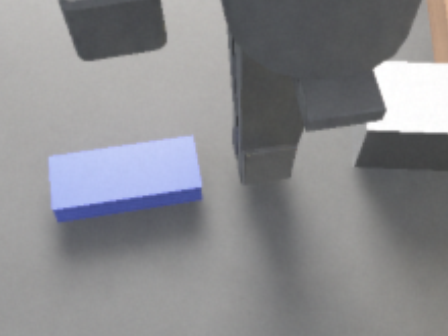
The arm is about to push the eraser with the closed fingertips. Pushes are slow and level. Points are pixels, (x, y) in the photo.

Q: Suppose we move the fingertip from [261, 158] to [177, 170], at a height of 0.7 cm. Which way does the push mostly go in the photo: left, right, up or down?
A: left

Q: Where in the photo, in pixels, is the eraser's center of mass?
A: [126, 178]

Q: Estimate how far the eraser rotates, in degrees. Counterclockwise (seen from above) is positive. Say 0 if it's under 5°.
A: 0
